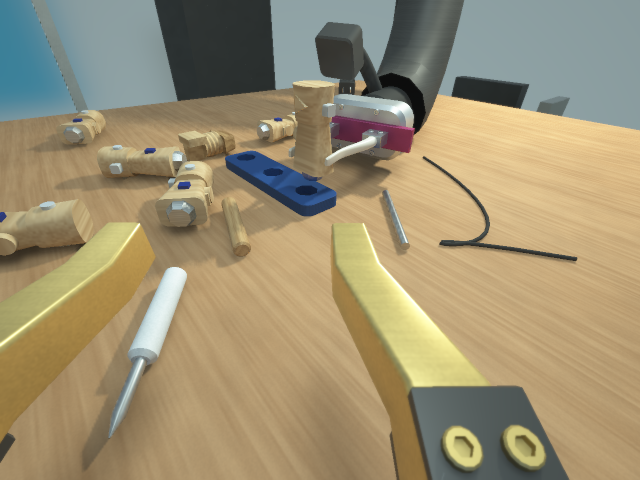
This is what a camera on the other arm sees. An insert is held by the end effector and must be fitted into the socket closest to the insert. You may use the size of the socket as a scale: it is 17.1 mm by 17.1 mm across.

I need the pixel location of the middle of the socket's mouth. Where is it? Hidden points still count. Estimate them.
(306, 190)

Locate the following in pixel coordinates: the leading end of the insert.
(313, 177)

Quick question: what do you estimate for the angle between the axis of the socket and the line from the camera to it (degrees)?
64°

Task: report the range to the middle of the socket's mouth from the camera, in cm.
24.1 cm

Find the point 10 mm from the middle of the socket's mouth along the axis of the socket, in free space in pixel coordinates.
(306, 178)

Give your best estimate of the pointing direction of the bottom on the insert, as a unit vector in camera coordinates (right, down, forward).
[-0.02, 0.81, 0.58]

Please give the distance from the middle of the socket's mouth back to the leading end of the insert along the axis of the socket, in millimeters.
8.5 mm

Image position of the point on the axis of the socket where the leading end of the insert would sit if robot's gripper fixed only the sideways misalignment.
(306, 180)

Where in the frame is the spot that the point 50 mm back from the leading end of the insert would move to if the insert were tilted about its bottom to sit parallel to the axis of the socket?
(313, 109)

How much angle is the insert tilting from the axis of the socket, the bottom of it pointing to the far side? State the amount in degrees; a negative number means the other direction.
0

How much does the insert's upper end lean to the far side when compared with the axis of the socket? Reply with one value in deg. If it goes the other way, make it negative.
0

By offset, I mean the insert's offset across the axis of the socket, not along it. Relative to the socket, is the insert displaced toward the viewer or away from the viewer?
Away from the viewer
